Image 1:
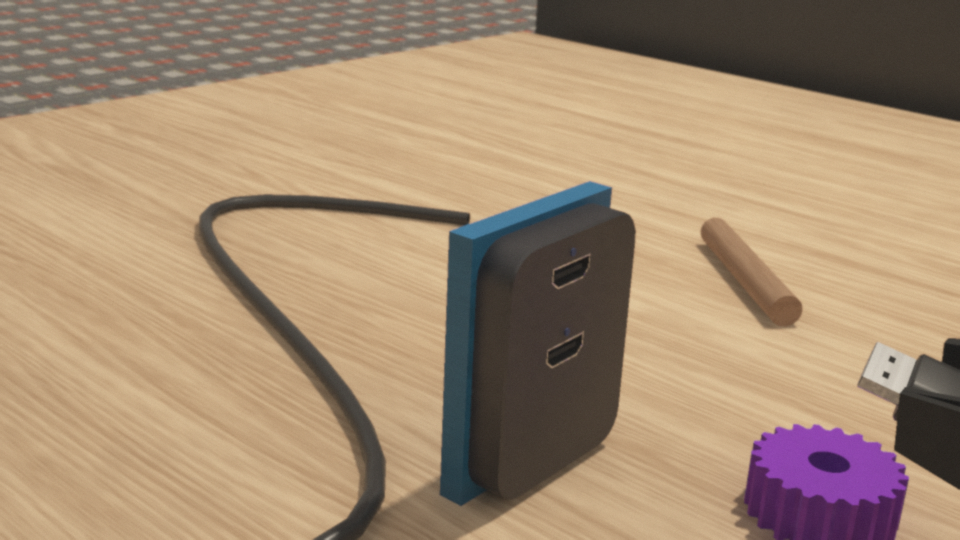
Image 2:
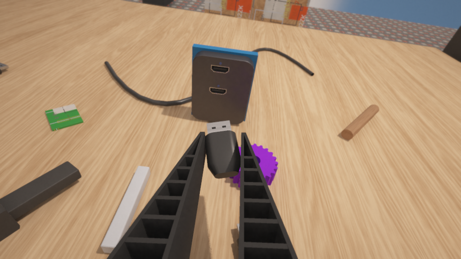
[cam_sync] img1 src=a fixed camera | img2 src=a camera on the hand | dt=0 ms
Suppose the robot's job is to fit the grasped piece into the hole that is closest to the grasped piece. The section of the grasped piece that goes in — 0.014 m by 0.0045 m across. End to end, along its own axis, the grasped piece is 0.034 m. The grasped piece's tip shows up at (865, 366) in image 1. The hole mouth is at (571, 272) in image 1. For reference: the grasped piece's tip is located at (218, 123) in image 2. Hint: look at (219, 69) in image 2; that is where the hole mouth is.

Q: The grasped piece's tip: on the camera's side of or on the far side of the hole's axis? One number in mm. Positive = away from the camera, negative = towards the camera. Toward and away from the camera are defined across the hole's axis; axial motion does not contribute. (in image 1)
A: 5.6

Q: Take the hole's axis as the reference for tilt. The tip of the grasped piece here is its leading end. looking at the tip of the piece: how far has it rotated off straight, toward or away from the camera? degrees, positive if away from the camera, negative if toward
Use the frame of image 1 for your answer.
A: -19°

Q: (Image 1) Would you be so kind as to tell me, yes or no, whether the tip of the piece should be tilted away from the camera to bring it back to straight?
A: Yes
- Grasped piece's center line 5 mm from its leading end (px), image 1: (888, 376)
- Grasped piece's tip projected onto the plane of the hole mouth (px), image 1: (584, 271)

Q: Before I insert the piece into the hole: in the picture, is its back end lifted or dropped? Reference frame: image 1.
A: Dropped
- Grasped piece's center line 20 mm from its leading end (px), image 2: (222, 152)
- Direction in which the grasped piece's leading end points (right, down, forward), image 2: [-0.16, -0.81, 0.56]

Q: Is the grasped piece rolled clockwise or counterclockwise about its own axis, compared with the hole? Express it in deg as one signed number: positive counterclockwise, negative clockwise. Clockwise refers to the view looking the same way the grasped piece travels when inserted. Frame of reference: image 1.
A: 8

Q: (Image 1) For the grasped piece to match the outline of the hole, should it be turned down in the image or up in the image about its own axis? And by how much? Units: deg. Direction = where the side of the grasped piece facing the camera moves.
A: 8° up
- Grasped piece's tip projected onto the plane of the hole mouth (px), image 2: (226, 71)

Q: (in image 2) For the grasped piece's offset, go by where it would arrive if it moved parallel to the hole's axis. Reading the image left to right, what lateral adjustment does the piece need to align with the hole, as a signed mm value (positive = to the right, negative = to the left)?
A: -5.6 mm

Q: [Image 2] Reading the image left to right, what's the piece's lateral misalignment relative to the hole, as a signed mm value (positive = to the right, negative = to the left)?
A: +5.6 mm

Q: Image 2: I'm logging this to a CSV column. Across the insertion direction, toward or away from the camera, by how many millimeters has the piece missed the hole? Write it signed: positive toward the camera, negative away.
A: -0.9

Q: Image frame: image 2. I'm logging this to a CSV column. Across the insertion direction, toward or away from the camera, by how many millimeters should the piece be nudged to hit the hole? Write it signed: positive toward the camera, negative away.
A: 0.9
